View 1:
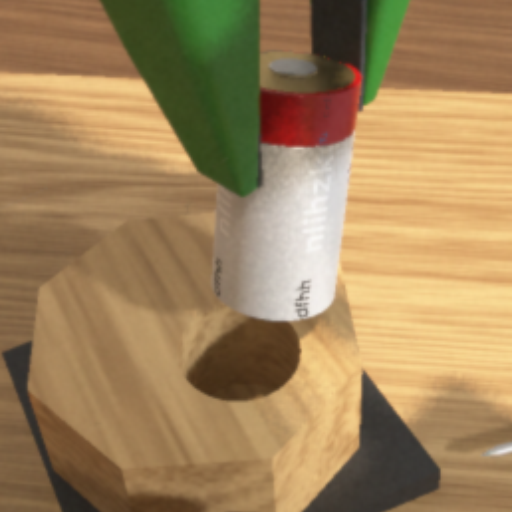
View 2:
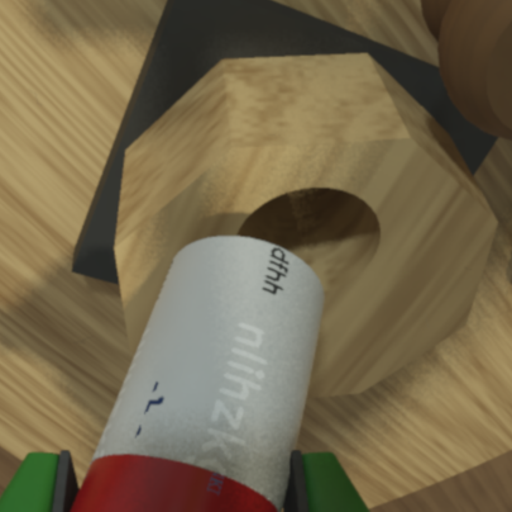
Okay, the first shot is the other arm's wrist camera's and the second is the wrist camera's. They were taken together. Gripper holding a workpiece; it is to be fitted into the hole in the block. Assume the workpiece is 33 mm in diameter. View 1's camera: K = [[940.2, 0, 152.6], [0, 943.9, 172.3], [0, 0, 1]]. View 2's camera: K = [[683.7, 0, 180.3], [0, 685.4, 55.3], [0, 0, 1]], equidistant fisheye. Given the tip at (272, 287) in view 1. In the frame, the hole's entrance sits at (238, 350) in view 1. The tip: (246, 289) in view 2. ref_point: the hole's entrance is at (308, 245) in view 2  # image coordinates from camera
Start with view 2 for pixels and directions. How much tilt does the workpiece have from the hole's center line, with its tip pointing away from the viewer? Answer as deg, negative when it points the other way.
-2

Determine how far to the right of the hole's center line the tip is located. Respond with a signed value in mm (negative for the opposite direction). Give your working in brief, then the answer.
Tip at (246, 289), hole at (308, 245)
Gap along the axis ≈ 12.3 mm
Pushed straight in, it lands at (241, 249)
Its miss has a component of 65.9 px to the left
Scale that way ≈ 4.5 px/mm
Offset = 65.9 / 4.5 = 14.6 mm
Answer: -14.6

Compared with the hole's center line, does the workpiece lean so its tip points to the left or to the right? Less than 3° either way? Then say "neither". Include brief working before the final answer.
Tip at (246, 289)
30 mm back along its center line: (209, 411)
If it were straight, that would be at (257, 408)
The difference has a component of 48.6 px to the left
At about 5.59 px/mm, that's 48.6 / 5.59 = 8.7 mm
Its tail end leans asin(8.7 / 30) = 17° that way, so its tip points to the right
Answer: Right
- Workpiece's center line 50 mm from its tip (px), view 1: (288, 113)
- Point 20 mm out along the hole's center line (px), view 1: (234, 300)
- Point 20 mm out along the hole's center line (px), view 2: (322, 312)
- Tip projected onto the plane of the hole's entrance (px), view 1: (274, 317)

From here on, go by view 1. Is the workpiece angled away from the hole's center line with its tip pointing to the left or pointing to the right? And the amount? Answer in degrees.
Left, 8°

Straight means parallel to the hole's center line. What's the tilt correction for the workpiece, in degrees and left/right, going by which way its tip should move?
8° right

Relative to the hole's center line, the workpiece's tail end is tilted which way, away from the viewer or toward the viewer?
Away

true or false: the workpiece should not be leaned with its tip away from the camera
false
